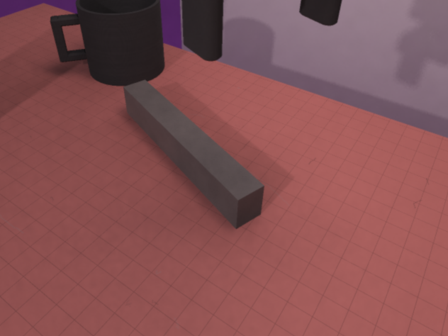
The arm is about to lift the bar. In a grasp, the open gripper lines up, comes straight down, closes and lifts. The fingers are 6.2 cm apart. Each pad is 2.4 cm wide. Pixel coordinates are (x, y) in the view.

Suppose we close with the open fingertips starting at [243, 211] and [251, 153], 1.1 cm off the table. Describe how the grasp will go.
A finger hits the bar on the way in.
